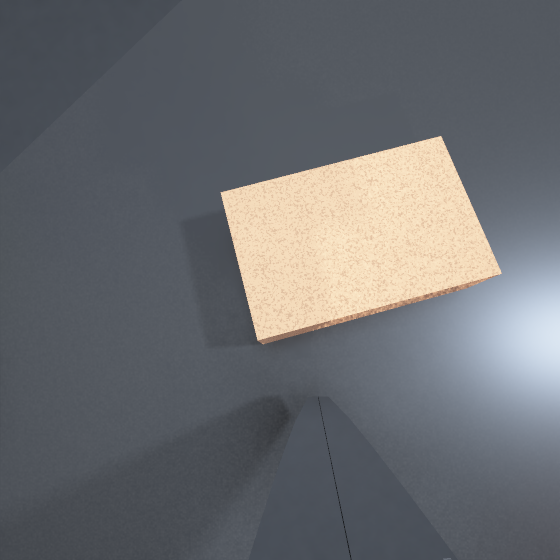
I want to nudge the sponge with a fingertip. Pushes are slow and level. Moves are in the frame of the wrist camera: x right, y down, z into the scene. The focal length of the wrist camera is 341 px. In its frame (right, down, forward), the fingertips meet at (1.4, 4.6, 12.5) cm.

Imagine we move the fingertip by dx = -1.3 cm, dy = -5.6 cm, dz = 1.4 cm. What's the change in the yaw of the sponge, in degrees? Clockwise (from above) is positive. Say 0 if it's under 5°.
28

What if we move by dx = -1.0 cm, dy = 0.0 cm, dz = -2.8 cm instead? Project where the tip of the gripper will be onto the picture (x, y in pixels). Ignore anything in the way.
(293, 441)

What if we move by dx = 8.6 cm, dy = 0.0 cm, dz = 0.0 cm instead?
(551, 405)

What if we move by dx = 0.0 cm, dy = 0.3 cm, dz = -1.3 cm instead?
(322, 429)
